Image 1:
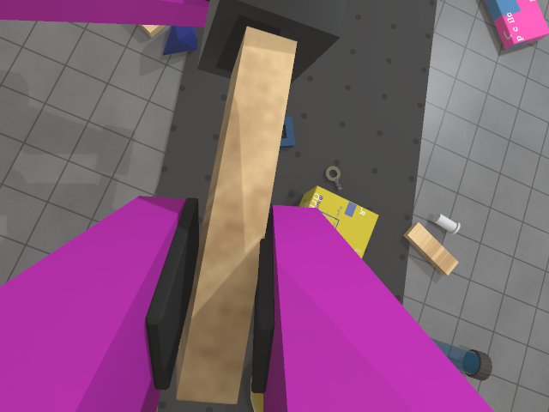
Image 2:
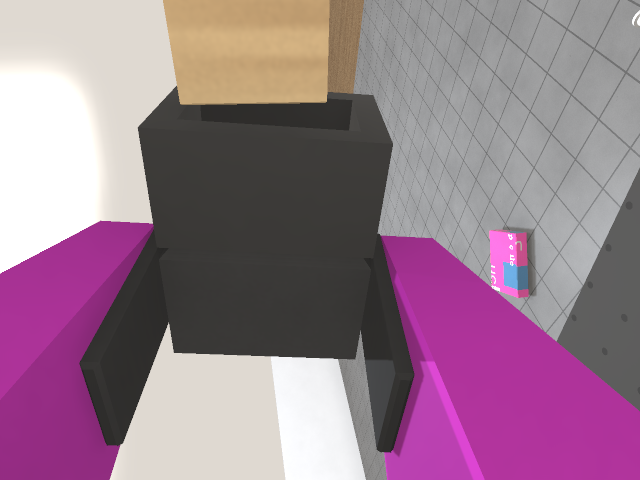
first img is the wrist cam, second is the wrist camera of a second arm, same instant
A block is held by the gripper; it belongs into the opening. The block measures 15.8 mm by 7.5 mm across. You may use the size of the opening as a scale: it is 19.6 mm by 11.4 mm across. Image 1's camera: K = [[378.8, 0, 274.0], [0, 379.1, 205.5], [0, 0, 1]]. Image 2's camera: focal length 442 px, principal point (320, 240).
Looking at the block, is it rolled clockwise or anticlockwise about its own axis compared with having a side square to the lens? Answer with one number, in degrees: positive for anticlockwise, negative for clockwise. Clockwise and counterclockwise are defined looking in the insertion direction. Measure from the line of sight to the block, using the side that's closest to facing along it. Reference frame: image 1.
-7
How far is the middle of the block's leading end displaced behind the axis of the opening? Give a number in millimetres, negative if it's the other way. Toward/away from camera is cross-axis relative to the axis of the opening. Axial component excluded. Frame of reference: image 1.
-2.0
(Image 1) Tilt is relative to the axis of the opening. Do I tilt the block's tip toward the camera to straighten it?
Yes.
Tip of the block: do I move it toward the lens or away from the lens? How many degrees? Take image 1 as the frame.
Toward the lens, 3°
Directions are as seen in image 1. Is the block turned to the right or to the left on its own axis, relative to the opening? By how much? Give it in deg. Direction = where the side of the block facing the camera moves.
5° left
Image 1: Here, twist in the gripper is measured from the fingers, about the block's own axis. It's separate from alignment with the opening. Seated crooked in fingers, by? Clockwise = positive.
+10°
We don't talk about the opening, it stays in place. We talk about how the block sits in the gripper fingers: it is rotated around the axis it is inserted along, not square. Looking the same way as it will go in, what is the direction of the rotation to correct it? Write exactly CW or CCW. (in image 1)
CCW
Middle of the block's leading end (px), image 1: (260, 59)
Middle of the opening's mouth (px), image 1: (258, 55)
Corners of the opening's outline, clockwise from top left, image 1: (238, 14), (312, 40), (271, 84), (215, 67)
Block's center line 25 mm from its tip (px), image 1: (233, 208)
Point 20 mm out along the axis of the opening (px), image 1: (237, 171)
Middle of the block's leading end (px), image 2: (255, 93)
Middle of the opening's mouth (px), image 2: (273, 108)
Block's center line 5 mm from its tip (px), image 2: (252, 47)
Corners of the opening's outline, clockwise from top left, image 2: (199, 89), (352, 100), (360, 131), (176, 119)
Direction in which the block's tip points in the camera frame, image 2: [-0.02, 0.82, 0.57]
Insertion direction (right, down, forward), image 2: [-0.07, 0.83, 0.56]
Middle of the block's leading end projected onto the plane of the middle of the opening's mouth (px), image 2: (255, 107)
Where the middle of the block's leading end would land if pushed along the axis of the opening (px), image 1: (262, 50)
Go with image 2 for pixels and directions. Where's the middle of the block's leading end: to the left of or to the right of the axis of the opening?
Left
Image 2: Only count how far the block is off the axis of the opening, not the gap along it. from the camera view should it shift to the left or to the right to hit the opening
to the right
